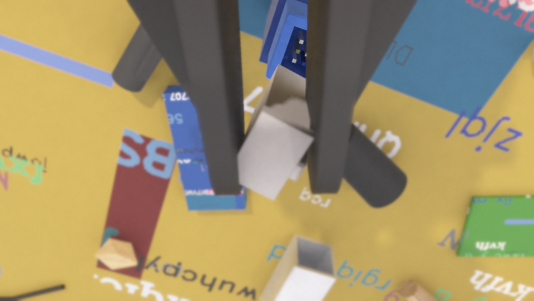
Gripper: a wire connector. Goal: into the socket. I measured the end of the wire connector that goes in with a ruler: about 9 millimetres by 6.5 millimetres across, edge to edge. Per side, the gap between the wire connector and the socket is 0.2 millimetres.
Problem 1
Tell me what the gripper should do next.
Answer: Tilt the wire connector's tail end 4° right and 4° farther from the camera, pivoting on its tip. Turn it 9° counterclockwise, as seen from its tail end. Shift the wire connector 4 mm right and 4 mm closer to the camera. Then push it straight in.
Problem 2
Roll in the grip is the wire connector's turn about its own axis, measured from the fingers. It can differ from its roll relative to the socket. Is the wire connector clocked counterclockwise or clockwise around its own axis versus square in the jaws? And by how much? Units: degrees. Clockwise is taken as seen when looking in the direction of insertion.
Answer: 28° clockwise
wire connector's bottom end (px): [282, 94]
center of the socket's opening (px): [302, 55]
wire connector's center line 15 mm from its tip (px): [274, 129]
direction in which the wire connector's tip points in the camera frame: [0.11, -0.46, 0.88]
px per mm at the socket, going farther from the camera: 5.1
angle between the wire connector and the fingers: 84°
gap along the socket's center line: 10 mm
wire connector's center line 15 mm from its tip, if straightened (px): [281, 135]
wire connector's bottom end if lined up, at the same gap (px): [304, 74]
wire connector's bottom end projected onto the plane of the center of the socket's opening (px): [283, 73]
